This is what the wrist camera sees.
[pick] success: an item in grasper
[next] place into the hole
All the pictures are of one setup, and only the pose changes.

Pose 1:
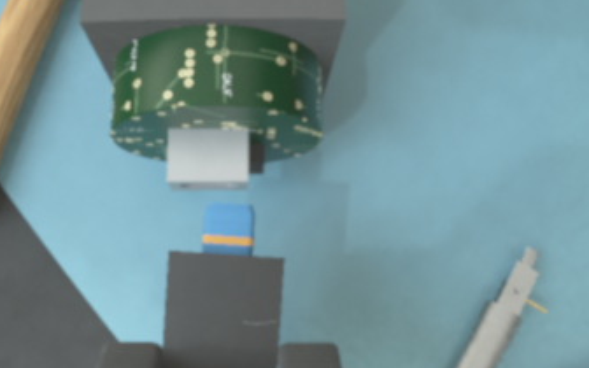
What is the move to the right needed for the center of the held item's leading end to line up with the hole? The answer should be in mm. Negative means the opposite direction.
-4

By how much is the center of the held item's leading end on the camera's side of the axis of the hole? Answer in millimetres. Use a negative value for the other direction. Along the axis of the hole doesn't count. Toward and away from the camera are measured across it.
5

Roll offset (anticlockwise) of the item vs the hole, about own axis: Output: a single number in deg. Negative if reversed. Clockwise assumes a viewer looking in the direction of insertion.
0
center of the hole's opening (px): (208, 185)
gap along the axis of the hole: 5 mm

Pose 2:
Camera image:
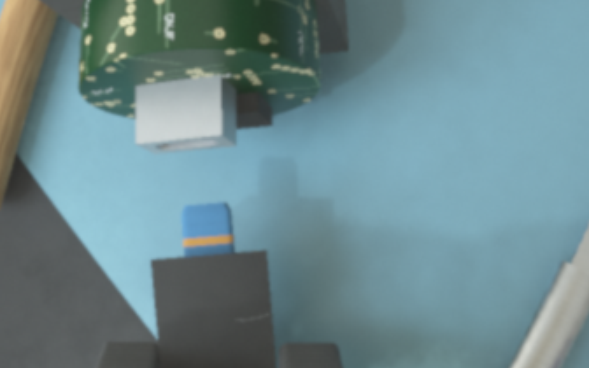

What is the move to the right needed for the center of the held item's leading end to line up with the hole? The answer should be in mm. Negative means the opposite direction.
-3

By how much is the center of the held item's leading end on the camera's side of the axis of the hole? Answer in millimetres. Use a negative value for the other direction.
-11

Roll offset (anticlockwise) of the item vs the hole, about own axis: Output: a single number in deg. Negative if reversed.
-15
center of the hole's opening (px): (186, 145)
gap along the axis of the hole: 9 mm
